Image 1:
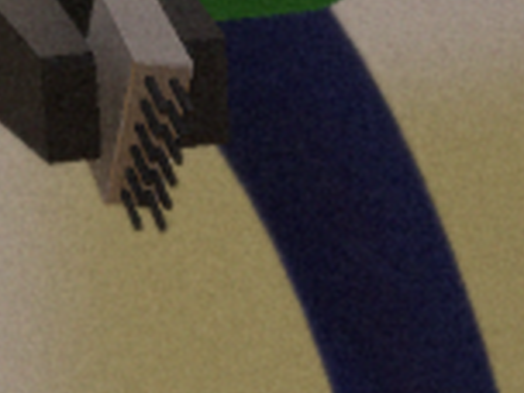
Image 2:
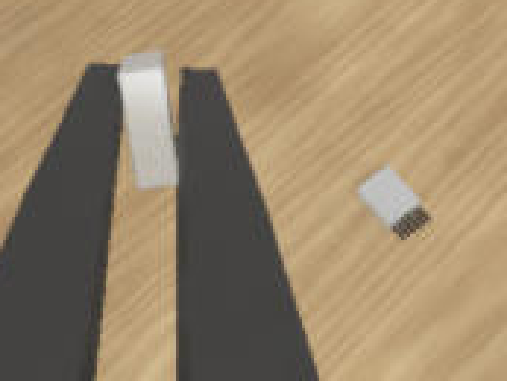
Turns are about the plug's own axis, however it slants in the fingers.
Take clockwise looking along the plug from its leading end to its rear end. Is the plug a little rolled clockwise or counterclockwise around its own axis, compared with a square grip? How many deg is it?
12 degrees clockwise

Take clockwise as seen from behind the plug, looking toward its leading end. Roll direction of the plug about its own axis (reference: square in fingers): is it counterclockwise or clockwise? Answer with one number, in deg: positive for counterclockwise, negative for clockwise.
12

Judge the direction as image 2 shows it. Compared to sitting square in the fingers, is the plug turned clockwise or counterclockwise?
counterclockwise
